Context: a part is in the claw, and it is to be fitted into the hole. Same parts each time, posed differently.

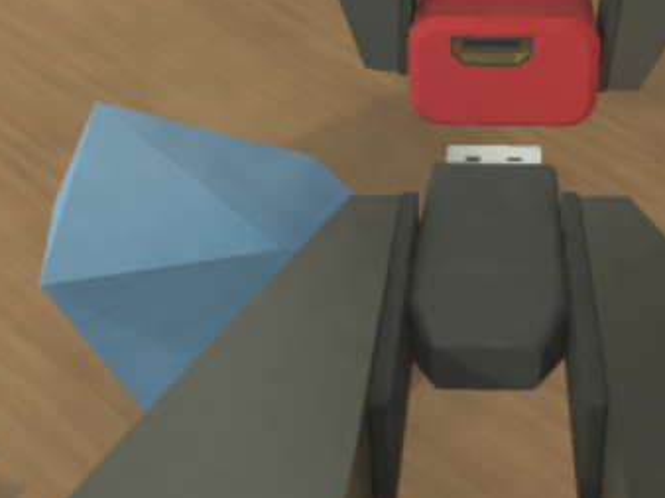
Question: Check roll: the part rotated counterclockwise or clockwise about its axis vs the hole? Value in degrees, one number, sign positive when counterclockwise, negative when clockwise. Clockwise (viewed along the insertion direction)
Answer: 0.0
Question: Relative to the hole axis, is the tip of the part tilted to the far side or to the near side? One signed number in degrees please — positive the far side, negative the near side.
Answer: 1.7
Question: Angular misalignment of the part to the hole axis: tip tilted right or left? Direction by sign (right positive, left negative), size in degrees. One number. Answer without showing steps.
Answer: 0.0
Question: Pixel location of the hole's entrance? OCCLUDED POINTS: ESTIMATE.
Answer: (491, 51)
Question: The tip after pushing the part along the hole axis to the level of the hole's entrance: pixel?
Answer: (498, 48)

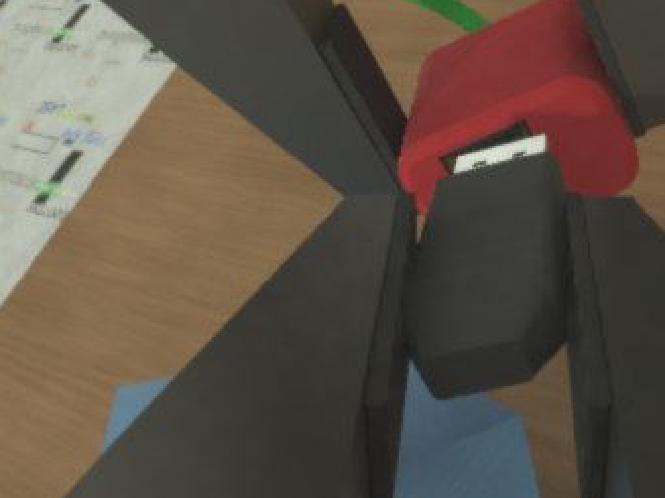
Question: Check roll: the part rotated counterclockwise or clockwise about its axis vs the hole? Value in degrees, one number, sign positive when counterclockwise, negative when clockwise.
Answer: -8.4
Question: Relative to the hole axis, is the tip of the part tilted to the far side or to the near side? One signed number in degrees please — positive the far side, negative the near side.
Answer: 0.7
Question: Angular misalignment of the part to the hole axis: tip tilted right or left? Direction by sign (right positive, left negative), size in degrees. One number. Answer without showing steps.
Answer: 3.6
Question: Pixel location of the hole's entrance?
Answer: (489, 154)
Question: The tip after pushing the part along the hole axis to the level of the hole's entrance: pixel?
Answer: (506, 134)

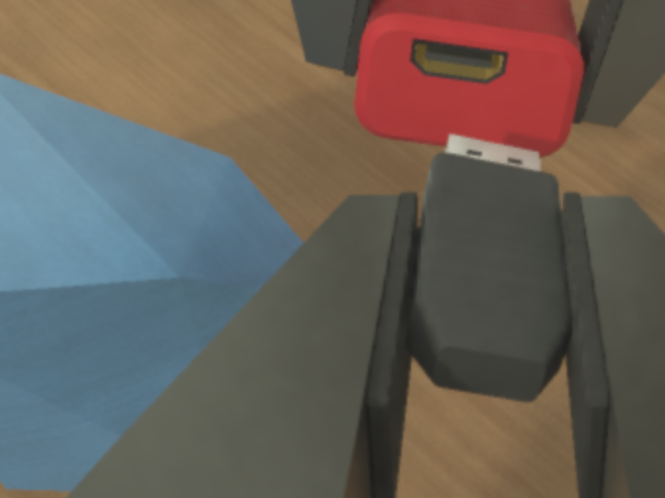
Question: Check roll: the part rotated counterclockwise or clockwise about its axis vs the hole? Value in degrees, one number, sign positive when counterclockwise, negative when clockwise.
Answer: -4.4
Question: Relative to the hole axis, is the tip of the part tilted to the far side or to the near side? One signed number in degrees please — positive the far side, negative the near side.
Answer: 0.0
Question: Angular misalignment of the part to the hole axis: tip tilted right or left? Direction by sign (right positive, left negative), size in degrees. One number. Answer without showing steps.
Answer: 0.0
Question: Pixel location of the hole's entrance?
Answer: (458, 62)
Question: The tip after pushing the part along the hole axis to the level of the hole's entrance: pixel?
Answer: (491, 104)

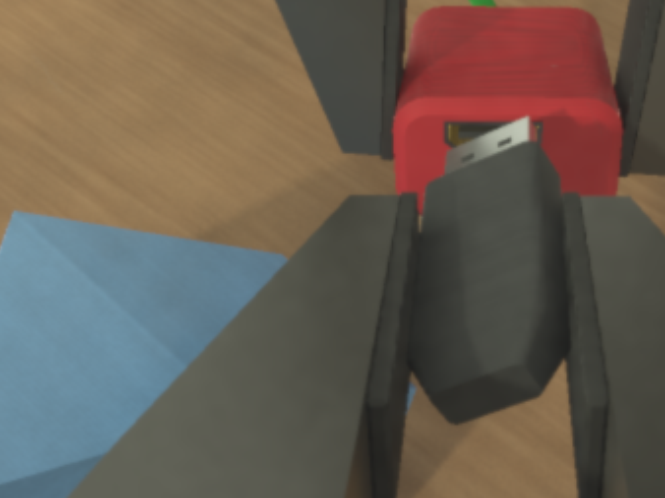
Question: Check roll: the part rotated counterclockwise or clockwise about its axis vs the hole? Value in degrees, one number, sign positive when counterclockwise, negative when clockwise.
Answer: 28.8
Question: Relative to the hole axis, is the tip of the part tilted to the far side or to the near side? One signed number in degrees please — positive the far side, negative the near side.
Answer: -4.6
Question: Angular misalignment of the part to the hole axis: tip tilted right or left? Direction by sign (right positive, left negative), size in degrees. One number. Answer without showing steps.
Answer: 0.6
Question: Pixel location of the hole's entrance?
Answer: (493, 138)
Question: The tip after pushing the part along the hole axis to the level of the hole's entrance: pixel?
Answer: (494, 116)

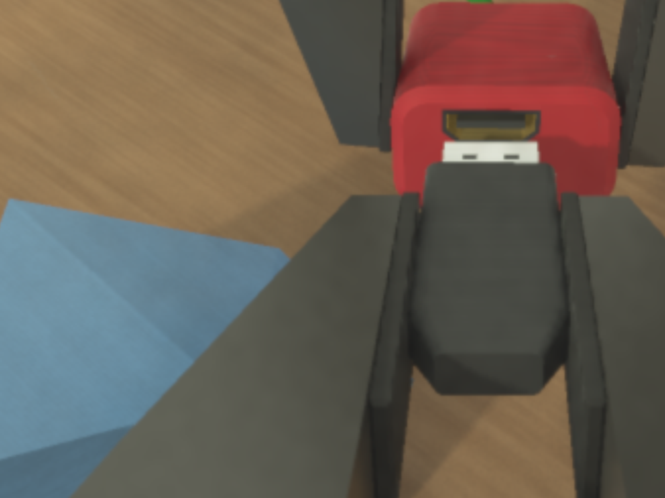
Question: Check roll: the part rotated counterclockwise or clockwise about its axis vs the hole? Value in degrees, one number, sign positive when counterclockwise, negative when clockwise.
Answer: 0.0
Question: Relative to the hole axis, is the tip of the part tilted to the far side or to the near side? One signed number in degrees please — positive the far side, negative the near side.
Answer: 0.0
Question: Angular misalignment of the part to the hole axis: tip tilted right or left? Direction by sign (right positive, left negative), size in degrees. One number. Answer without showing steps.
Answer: 0.0
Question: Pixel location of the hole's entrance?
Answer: (491, 127)
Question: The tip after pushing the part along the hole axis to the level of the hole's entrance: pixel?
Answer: (491, 127)

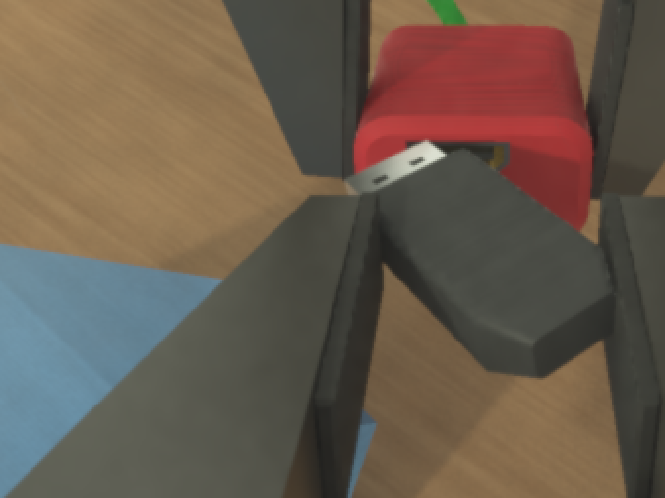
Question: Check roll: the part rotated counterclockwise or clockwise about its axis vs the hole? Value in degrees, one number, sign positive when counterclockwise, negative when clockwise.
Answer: 9.6
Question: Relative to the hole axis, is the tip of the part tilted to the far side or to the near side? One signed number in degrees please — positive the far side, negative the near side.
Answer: 8.8
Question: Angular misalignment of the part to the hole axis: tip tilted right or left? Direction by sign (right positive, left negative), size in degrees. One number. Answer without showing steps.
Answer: -32.7
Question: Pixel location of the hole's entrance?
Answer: (457, 159)
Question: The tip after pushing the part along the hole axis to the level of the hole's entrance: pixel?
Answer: (391, 154)

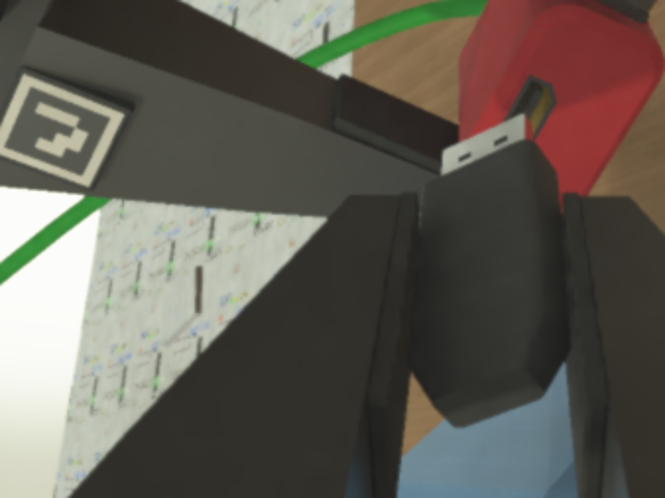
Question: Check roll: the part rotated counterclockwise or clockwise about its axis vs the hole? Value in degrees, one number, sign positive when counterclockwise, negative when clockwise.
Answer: -33.6
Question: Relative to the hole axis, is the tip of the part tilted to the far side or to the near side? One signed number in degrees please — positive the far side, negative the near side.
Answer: -6.1
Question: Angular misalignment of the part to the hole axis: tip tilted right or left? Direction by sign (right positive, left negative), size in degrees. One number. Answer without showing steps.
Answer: 3.3
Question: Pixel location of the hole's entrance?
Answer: (524, 120)
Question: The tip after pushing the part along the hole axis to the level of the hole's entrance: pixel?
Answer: (488, 107)
